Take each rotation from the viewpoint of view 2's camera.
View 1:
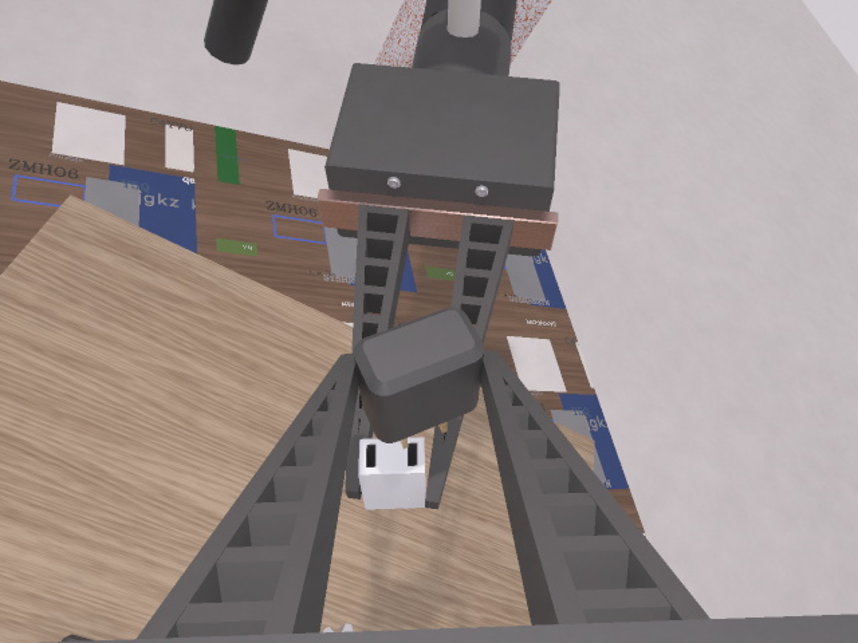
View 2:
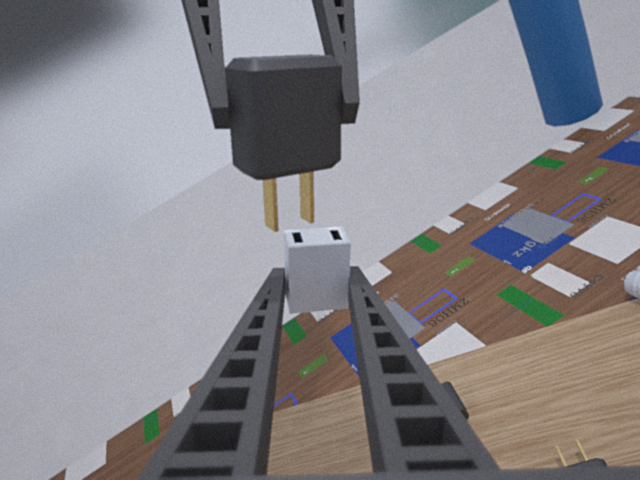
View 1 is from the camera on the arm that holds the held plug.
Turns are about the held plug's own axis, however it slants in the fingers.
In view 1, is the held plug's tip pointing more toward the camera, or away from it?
Away

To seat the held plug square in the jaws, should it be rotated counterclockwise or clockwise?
Clockwise
